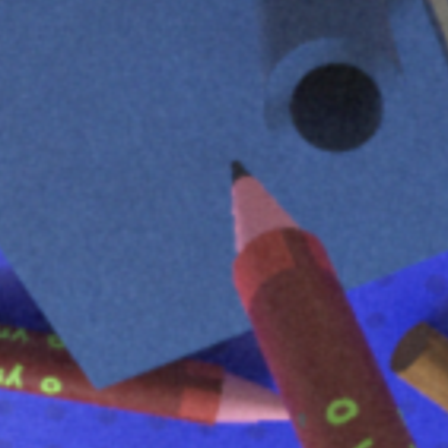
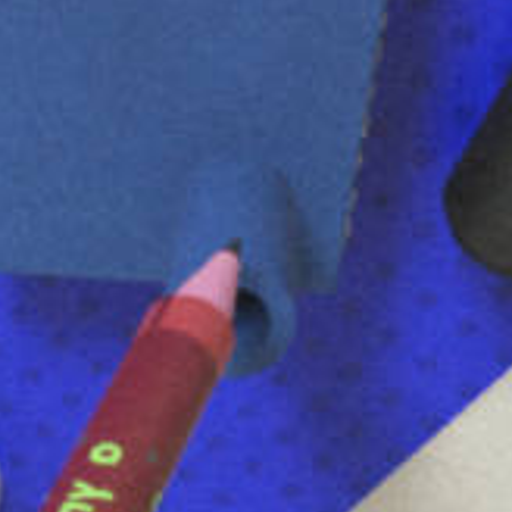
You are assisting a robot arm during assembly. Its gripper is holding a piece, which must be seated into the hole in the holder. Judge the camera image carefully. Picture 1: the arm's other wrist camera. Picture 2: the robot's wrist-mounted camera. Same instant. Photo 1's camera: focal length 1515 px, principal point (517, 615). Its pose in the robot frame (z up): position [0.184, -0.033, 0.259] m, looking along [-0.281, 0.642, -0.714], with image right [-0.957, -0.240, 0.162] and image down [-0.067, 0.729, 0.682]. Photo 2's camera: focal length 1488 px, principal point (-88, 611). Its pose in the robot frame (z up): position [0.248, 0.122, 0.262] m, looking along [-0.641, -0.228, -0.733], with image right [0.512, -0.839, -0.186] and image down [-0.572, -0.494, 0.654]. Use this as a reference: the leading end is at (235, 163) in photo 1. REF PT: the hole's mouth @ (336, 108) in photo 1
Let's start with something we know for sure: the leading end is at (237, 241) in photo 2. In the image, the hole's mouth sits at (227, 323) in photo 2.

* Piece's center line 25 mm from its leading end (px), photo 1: (288, 284)
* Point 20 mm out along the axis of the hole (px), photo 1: (349, 179)
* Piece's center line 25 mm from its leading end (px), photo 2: (181, 349)
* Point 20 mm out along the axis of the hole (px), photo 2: (222, 397)
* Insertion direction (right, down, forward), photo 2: [0.19, -0.65, 0.73]
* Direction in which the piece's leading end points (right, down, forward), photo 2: [0.42, -0.71, 0.57]
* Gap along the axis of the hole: 3 mm
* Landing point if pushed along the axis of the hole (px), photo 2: (237, 230)
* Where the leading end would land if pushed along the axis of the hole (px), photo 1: (234, 152)
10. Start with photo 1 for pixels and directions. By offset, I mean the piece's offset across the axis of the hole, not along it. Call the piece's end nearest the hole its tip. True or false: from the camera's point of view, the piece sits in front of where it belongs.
False
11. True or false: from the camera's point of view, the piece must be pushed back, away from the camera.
False
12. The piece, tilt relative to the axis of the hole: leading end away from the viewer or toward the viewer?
Toward
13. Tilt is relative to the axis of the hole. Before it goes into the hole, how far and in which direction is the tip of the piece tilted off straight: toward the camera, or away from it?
11.1° toward the camera
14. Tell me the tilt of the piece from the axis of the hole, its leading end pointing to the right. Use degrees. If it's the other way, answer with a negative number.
-12.1
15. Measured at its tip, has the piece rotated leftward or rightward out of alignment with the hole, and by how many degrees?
Leftward, 12.1°
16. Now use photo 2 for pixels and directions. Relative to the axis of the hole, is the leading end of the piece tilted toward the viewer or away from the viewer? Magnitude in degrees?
7.3° toward
